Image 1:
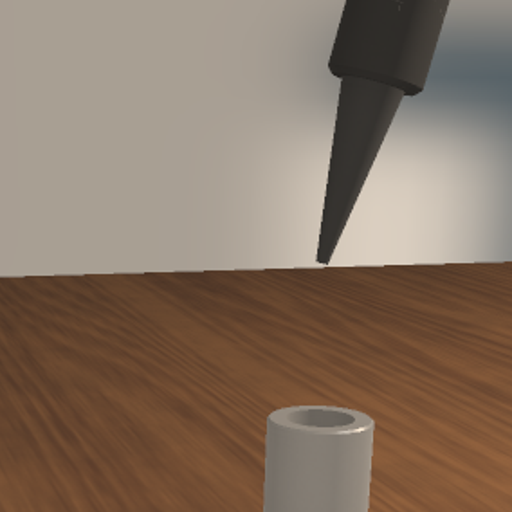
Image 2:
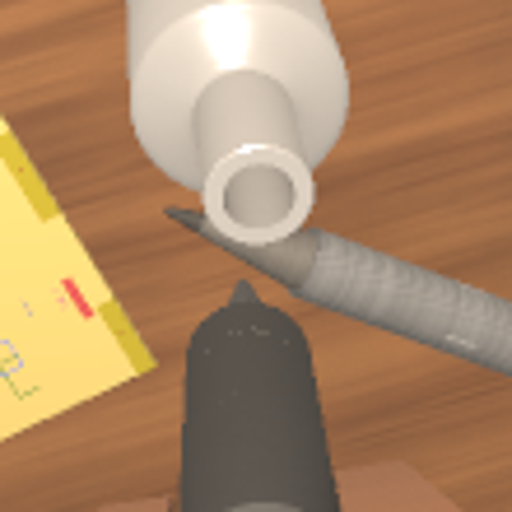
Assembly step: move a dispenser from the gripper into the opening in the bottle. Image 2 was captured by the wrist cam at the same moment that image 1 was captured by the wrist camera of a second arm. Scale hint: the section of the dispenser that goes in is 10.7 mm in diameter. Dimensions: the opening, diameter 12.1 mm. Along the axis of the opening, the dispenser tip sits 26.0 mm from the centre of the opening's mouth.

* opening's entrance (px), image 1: (320, 418)
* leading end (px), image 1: (321, 263)
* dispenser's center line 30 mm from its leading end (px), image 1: (373, 82)
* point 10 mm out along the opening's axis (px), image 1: (323, 361)
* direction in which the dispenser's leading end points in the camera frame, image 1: [-0.25, 0.93, 0.27]
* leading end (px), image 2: (243, 286)
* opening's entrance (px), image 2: (259, 196)
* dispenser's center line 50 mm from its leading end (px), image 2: (252, 424)
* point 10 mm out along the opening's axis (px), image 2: (265, 227)
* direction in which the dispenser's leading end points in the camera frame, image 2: [-0.01, -0.09, 1.00]
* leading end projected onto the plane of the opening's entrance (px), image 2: (230, 200)
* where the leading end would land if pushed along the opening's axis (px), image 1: (314, 411)

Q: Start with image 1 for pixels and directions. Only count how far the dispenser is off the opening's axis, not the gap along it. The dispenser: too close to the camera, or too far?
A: Too far

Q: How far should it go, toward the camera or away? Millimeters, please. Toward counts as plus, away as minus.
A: +4.7 mm

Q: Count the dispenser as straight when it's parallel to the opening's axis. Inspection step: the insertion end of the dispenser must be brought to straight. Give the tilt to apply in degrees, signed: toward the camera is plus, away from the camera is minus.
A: -5°

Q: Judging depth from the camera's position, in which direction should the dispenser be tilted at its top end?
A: Toward the camera's position

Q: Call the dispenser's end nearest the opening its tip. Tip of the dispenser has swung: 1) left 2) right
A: 1

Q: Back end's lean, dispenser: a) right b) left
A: a
